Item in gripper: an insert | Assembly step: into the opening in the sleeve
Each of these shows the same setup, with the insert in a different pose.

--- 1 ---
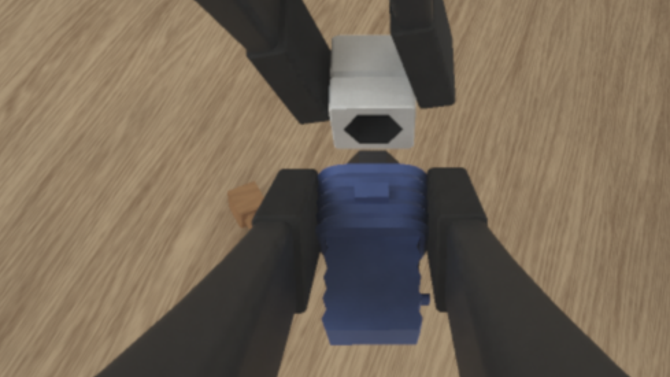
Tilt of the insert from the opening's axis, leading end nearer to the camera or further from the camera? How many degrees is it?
0.0°
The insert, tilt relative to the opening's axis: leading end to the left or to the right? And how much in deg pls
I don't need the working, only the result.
0.0°
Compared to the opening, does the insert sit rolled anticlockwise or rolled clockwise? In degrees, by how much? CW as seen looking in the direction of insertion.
0.0°
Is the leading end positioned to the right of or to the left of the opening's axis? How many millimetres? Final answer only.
0.0 mm

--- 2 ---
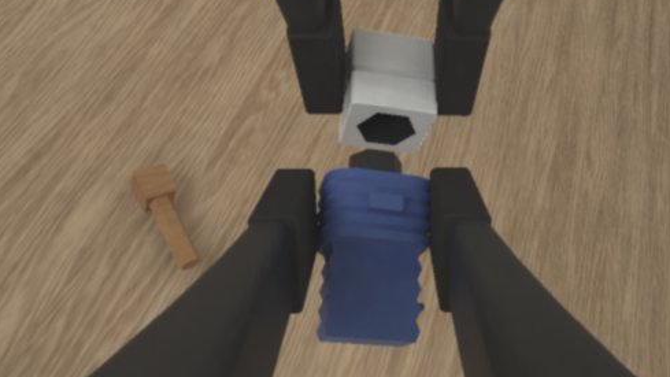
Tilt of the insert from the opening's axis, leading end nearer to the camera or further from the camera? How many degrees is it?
9.0° nearer
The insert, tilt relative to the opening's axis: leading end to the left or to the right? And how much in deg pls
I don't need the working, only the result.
3.0° right
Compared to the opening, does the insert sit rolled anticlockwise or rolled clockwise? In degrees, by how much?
0.1° clockwise
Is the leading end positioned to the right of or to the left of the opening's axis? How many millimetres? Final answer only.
2.6 mm left

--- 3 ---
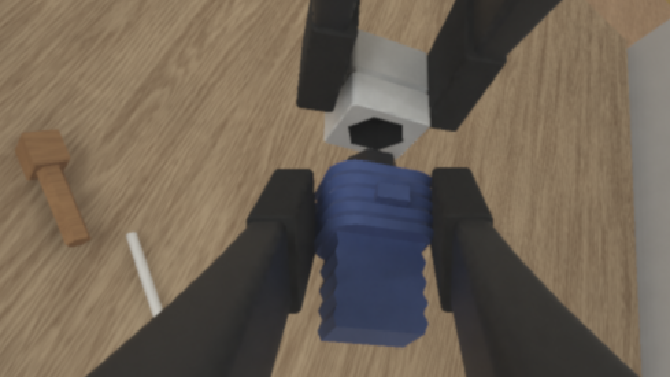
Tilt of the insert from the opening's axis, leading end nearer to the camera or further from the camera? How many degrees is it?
0.0°
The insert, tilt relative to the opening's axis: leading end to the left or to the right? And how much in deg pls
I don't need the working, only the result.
0.0°
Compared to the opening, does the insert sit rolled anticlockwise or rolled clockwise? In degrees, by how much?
7.0° anticlockwise
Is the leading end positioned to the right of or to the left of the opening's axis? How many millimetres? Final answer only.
0.9 mm left

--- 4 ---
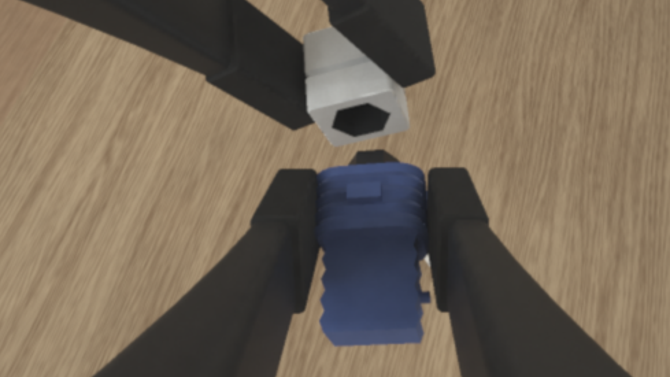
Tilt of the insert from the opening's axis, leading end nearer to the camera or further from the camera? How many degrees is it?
1.7° further
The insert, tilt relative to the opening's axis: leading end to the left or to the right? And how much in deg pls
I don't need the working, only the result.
5.5° right
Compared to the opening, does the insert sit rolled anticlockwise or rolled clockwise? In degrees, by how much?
8.0° clockwise
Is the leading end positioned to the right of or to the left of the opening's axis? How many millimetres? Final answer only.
2.1 mm right

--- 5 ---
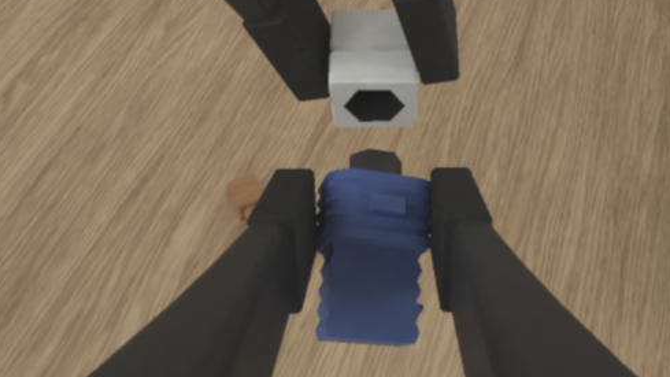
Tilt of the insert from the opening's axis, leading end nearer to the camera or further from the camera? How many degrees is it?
10.1° nearer
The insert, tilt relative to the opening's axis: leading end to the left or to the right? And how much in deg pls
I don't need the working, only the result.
3.2° right
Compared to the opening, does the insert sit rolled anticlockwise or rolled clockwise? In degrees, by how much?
15.9° clockwise
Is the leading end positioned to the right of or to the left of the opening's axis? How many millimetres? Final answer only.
0.5 mm right

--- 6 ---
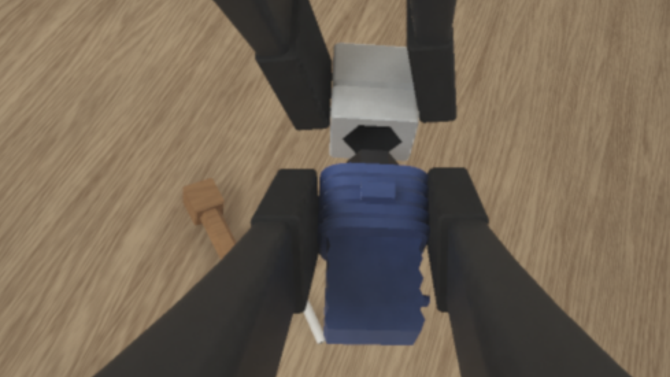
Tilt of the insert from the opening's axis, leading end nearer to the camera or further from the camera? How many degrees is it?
0.0°
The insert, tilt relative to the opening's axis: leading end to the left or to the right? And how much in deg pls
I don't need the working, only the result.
0.0°
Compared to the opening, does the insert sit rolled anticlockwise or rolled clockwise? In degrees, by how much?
0.0°
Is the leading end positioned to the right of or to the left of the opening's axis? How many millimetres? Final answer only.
0.1 mm right

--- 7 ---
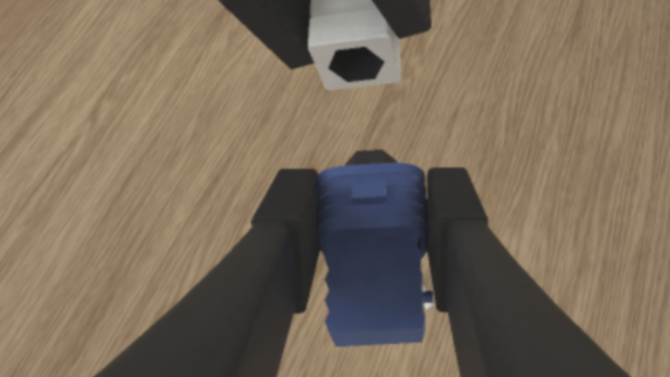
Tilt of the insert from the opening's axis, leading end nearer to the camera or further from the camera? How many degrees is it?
0.2° nearer
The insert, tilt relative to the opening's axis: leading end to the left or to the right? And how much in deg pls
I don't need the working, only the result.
2.0° left
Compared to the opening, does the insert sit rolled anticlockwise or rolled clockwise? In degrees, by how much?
7.4° clockwise
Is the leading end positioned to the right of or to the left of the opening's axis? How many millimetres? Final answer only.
4.0 mm right
